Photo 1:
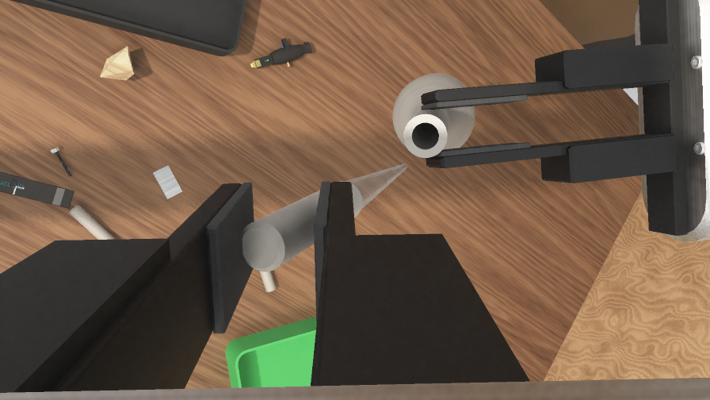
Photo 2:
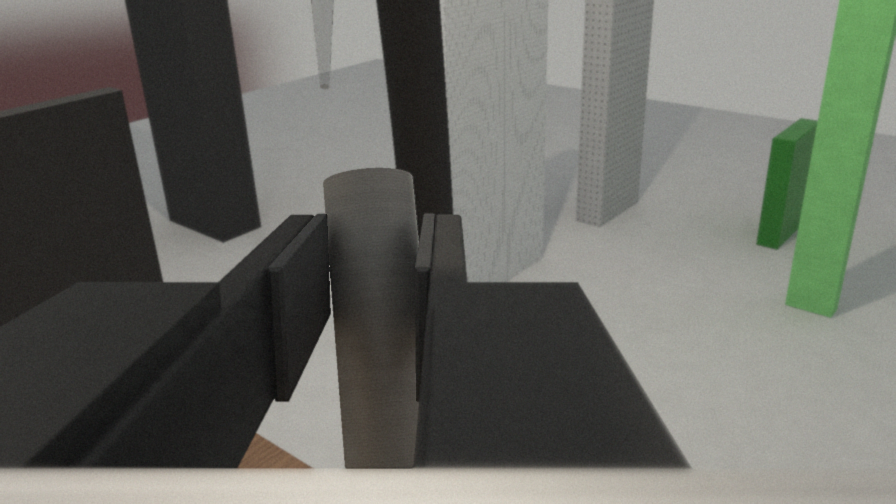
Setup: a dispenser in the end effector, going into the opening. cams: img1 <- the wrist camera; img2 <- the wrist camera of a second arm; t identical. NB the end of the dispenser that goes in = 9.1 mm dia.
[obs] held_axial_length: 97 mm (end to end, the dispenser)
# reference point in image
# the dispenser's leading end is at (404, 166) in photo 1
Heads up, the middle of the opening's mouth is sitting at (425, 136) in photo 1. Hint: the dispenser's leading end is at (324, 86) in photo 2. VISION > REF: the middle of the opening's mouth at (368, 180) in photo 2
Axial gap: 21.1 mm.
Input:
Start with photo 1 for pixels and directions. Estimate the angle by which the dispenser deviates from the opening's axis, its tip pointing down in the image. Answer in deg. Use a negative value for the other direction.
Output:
0

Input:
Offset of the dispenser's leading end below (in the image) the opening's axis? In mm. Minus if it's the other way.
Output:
7.8

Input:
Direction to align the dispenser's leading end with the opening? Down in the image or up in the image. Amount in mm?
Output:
up, 7.8 mm

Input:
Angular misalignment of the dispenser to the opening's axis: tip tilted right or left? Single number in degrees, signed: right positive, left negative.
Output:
12
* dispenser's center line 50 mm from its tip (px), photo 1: (350, 197)
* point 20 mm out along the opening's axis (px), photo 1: (422, 143)
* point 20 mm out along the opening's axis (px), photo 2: (358, 75)
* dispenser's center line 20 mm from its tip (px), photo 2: (322, 2)
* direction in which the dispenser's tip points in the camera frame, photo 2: [0.08, 0.93, -0.37]
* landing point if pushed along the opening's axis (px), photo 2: (333, 193)
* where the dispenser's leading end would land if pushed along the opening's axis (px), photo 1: (409, 157)

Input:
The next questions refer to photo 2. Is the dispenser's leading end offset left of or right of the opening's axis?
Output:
left

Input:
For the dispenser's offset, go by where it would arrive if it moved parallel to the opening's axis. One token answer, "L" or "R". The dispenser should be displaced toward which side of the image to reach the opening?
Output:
R

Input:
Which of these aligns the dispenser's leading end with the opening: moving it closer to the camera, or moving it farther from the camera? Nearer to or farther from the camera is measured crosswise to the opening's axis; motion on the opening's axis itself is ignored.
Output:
closer

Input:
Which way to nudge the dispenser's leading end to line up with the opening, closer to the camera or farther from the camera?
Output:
closer
